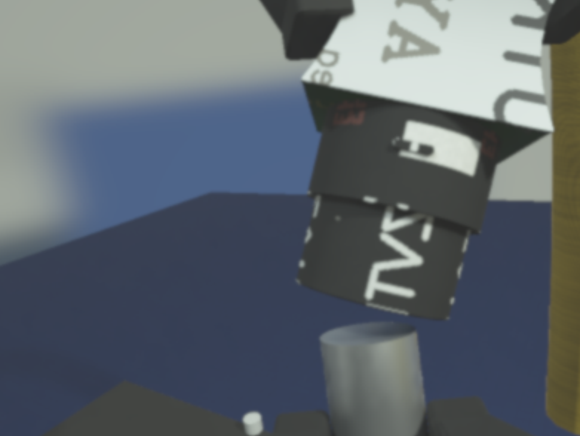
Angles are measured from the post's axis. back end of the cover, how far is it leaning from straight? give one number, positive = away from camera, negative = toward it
+3.1°
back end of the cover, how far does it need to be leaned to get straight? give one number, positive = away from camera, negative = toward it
-3.1°
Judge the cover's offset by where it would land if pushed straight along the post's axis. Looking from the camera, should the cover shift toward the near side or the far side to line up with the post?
Near side
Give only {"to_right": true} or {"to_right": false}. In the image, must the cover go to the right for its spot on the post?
{"to_right": false}
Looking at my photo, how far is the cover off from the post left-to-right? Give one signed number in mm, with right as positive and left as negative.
+1 mm
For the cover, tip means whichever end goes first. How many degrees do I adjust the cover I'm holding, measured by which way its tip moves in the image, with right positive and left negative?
20.5°
